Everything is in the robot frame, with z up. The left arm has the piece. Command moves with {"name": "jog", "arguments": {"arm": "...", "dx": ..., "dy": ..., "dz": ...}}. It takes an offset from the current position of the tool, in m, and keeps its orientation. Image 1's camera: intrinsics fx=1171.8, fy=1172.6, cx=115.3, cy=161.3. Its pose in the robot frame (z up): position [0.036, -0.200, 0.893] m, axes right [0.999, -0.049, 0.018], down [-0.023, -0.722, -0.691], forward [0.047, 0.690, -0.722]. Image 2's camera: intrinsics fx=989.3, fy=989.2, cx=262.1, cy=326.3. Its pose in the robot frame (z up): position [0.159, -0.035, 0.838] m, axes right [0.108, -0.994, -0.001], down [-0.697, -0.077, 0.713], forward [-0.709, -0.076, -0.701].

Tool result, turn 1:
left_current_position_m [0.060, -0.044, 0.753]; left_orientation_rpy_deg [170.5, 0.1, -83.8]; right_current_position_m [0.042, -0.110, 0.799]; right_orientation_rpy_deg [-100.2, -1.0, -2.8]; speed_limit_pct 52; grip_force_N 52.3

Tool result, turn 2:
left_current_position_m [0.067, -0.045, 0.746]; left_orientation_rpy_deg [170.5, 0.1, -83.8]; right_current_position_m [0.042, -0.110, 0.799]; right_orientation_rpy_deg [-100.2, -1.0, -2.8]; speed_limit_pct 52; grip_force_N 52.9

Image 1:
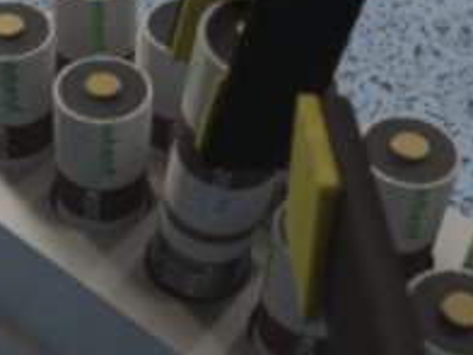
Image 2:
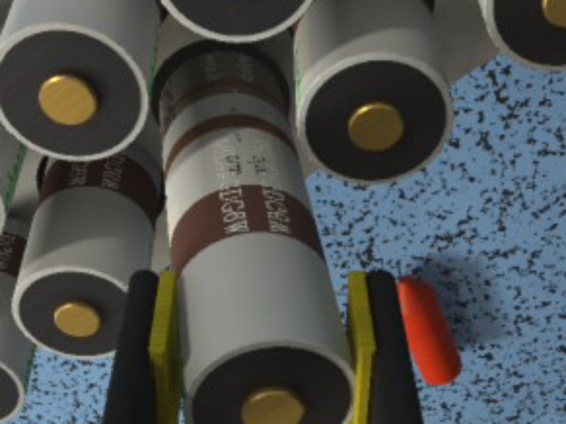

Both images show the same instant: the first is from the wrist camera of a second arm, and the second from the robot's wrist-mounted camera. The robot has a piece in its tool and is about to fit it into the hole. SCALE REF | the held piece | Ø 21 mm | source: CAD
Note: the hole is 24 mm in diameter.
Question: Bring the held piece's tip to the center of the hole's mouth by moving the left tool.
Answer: {"name": "jog", "arguments": {"arm": "left", "dx": 0.000, "dy": 0.000, "dz": -0.001}}
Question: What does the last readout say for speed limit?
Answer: 52%
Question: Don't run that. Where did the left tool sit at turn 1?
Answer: [0.060, -0.044, 0.753]
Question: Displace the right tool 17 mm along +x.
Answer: {"name": "jog", "arguments": {"arm": "right", "dx": 0.017, "dy": 0.000, "dz": 0.000}}
